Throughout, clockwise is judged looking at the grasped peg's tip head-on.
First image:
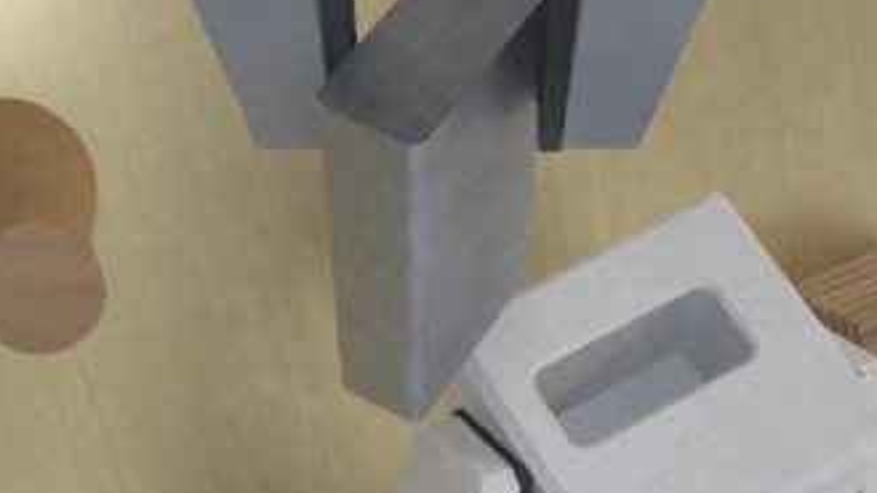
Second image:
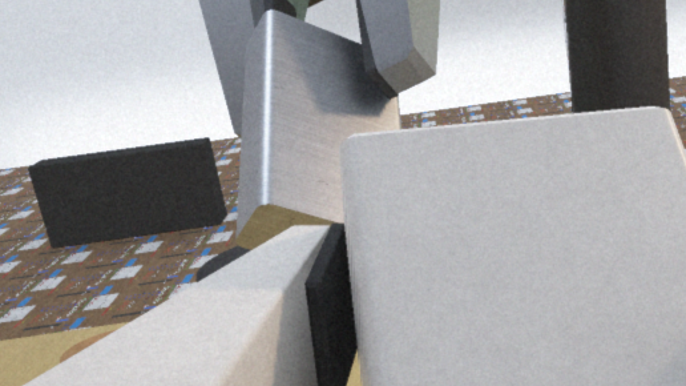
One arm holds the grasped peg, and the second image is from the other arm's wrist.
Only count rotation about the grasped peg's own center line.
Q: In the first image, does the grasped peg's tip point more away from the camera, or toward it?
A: Away
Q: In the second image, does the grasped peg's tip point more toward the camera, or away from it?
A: Toward
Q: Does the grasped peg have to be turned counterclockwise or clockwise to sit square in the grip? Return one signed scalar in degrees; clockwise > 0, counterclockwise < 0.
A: 31
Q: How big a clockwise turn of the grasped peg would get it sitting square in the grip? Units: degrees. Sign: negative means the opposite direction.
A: 31
